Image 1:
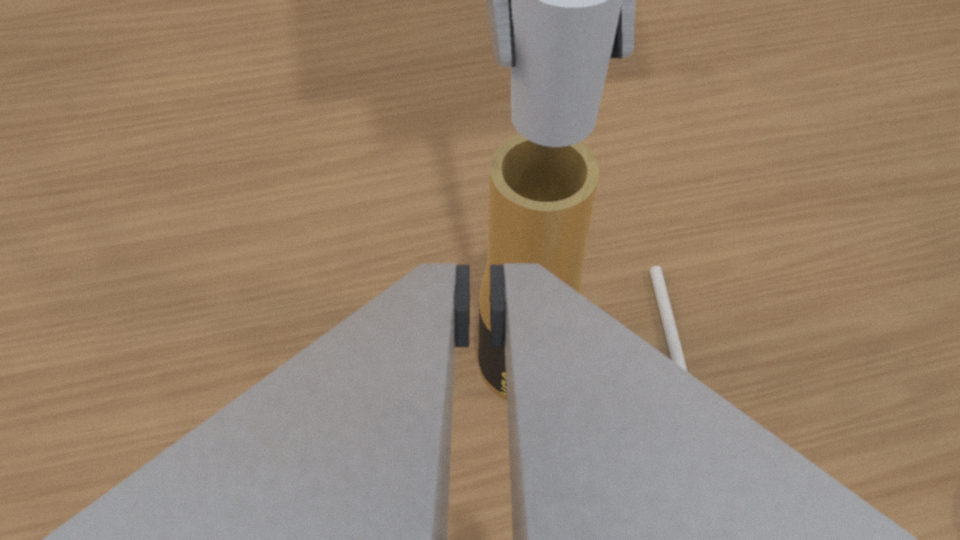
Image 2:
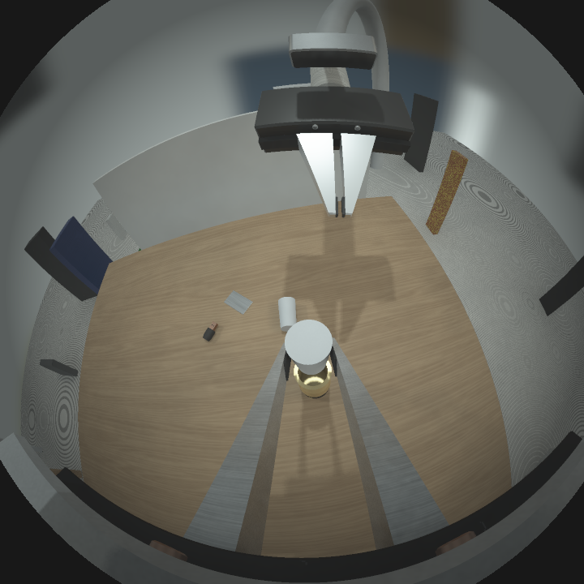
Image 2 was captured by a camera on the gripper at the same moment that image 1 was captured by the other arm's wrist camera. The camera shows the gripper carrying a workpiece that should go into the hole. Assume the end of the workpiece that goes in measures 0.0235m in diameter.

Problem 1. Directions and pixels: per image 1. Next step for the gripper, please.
Shift the workpiece 0.9 mm left and 4.0 mm away from the camera. Then push it straight in.

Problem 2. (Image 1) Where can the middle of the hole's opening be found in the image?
[544, 169]

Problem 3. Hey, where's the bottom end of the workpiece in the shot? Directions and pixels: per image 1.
[553, 116]

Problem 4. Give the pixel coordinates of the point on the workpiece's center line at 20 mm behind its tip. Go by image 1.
[560, 54]

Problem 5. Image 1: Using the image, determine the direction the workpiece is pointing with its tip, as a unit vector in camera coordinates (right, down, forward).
[-0.01, 0.59, 0.81]

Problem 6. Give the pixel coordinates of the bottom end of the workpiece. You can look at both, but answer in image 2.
[311, 359]

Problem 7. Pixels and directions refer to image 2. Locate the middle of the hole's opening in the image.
[312, 371]

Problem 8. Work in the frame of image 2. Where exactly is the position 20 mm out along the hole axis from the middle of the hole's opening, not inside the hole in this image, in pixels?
[311, 366]

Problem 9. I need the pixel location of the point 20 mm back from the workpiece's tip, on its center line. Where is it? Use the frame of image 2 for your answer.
[310, 352]

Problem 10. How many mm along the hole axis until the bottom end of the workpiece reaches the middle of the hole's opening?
24.2 mm

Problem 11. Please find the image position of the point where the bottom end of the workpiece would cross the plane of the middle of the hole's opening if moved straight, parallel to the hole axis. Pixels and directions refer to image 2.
[312, 366]

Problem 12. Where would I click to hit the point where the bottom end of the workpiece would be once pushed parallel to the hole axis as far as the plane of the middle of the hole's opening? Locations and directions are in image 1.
[546, 180]
